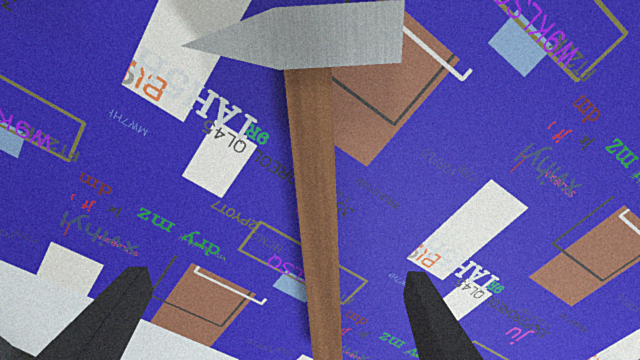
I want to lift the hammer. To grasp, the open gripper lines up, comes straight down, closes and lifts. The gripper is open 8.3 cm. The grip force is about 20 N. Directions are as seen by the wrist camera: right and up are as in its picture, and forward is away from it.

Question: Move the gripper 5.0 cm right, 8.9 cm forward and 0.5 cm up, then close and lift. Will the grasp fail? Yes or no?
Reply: Yes

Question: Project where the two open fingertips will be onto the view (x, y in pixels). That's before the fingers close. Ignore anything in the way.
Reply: [311, 226] and [451, 229]

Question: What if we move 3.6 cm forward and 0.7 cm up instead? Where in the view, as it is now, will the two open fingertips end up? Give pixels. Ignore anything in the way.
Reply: [192, 238] and [384, 242]
